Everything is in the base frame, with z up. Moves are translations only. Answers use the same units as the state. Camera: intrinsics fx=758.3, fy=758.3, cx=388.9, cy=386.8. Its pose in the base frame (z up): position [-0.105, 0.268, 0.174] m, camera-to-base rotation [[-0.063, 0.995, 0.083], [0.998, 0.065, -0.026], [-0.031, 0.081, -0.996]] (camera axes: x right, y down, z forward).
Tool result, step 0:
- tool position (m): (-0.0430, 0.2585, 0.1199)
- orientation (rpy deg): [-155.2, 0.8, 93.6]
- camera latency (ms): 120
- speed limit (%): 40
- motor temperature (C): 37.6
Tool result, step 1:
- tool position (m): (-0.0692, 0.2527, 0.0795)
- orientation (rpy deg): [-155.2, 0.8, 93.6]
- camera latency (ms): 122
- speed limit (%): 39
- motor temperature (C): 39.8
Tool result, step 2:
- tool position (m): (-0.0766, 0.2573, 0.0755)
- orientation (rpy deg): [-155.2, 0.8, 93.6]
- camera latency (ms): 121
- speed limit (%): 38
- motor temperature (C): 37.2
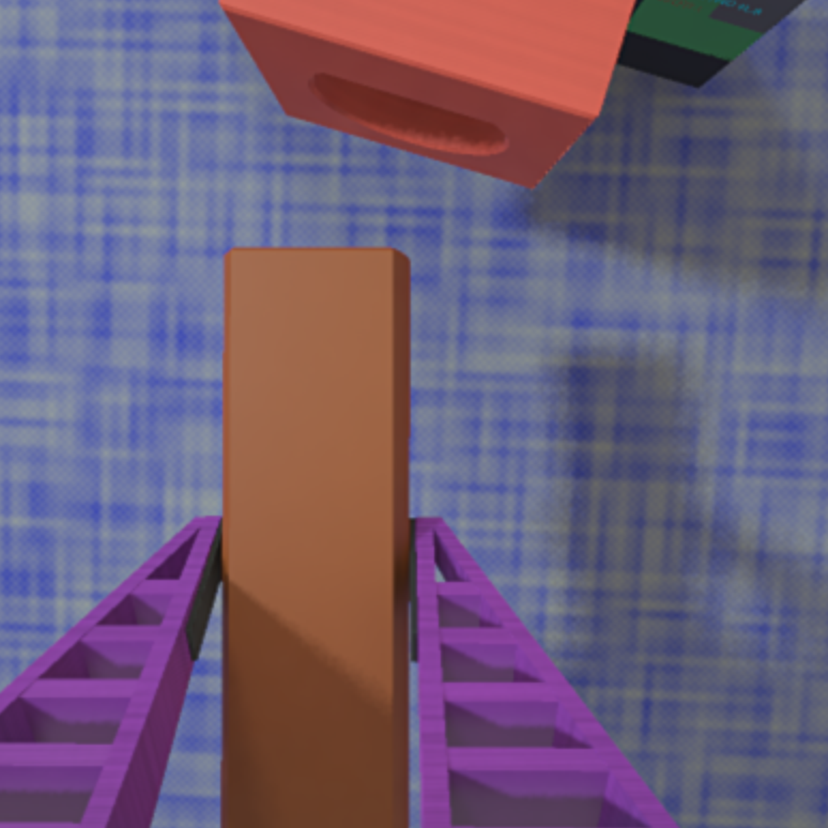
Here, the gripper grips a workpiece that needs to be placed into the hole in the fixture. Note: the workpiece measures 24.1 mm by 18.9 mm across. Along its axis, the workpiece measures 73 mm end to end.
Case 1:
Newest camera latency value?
121 ms
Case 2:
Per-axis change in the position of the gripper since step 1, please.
(-0.0074, 0.0046, -0.0040)
